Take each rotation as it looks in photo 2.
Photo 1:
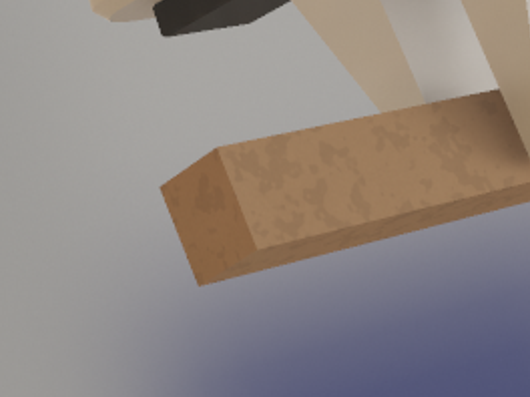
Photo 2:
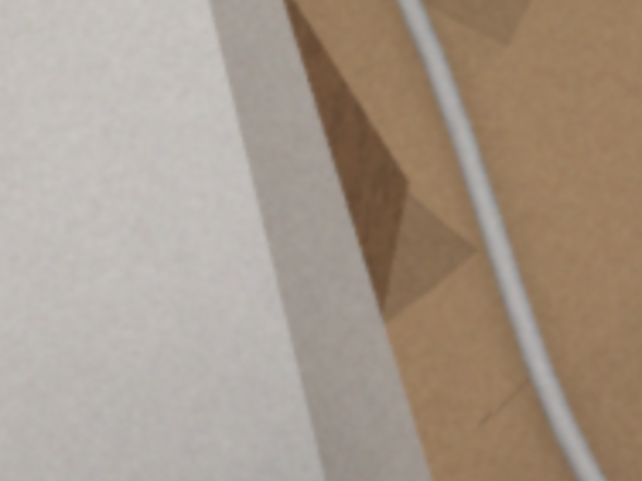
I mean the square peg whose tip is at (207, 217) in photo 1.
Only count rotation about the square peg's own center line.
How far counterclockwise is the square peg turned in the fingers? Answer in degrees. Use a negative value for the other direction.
-5
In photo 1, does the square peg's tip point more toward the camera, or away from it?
Toward
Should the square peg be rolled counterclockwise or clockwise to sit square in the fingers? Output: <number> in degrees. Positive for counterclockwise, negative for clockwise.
5
